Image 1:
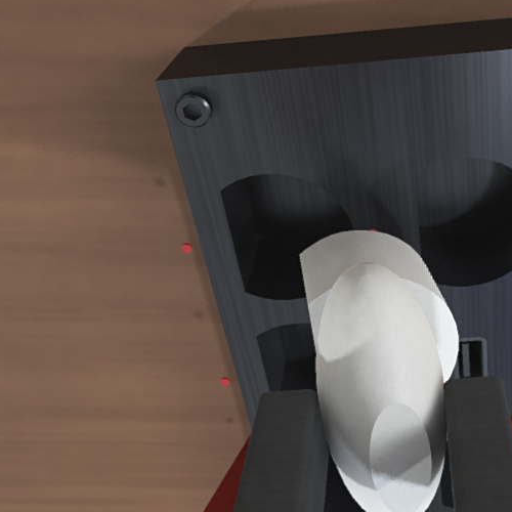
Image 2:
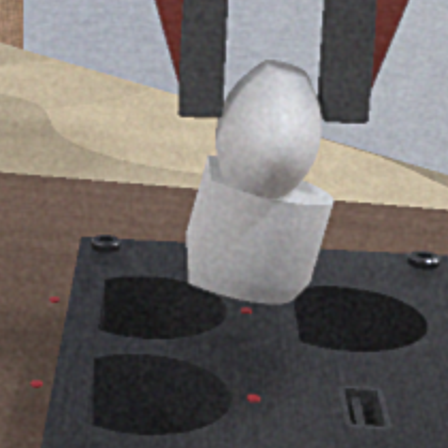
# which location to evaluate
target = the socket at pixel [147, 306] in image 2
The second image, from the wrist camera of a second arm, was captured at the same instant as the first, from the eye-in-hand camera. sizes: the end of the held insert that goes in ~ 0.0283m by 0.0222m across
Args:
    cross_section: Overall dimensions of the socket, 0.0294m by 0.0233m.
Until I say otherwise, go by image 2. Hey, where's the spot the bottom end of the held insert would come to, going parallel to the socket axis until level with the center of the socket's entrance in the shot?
(223, 323)
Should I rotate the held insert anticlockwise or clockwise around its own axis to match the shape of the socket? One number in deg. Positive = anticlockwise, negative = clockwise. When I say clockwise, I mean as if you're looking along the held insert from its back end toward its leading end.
0
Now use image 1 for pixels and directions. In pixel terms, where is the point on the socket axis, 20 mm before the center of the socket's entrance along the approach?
(259, 313)
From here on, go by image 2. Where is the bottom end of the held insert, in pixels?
(226, 277)
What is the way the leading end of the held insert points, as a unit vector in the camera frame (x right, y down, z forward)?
[-0.22, 0.95, 0.21]
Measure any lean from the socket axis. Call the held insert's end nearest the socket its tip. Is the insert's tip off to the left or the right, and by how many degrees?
The left, 12°
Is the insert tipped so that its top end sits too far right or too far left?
right
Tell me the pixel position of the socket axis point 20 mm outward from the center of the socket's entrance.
(151, 205)
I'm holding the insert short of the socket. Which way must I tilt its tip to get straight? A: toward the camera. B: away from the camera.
B
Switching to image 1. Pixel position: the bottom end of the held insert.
(351, 291)
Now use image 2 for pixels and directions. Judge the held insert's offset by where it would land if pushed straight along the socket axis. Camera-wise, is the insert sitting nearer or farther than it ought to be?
nearer
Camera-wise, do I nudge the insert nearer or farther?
farther
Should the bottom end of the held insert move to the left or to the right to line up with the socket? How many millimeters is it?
Left, 14.0 mm
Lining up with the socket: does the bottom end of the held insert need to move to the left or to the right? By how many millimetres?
Left, 14.0 mm
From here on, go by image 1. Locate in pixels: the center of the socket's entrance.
(277, 240)
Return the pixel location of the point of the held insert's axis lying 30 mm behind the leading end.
(385, 407)
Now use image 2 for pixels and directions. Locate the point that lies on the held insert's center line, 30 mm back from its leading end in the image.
(271, 119)
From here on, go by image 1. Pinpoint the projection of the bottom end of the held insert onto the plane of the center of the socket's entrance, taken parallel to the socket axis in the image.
(353, 260)
